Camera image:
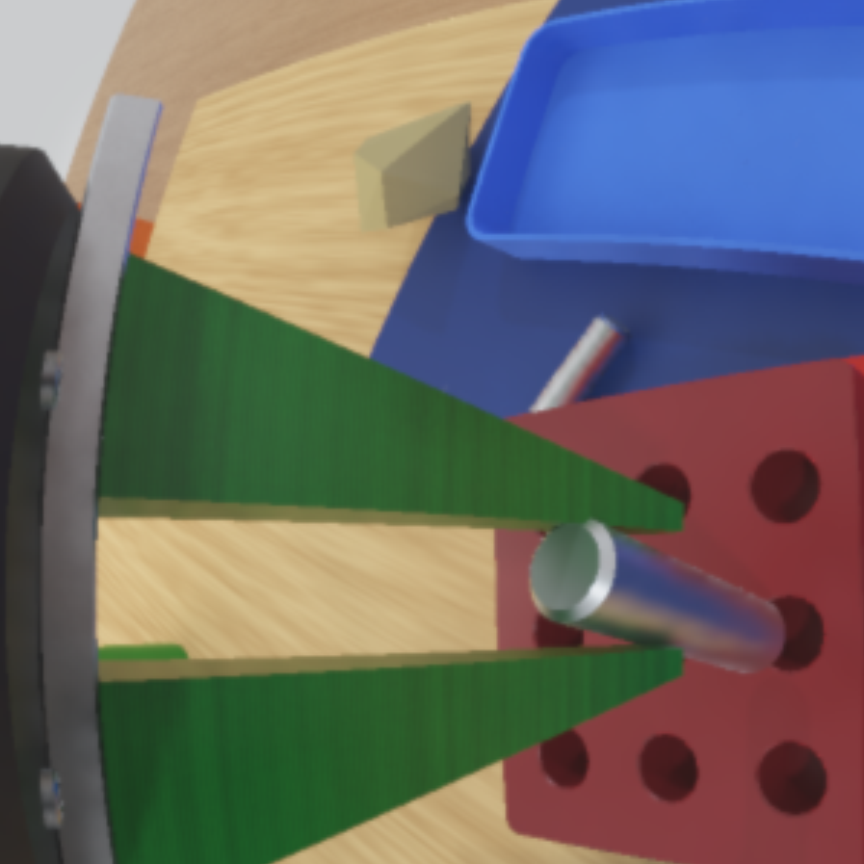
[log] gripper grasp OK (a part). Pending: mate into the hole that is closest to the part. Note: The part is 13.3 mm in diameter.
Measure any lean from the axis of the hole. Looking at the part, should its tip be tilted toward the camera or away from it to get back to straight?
toward
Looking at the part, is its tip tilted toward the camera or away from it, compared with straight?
away
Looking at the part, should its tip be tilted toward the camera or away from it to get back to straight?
toward
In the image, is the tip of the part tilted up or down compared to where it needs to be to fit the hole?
down
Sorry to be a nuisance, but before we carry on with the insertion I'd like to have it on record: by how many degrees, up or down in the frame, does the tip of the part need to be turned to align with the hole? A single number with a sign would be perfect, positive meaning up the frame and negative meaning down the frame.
+12°
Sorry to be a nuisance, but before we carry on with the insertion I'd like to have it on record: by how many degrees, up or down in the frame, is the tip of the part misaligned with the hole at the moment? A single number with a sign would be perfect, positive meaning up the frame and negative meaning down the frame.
-12°
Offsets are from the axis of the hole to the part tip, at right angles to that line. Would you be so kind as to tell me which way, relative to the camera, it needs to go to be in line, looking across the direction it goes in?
Toward the camera
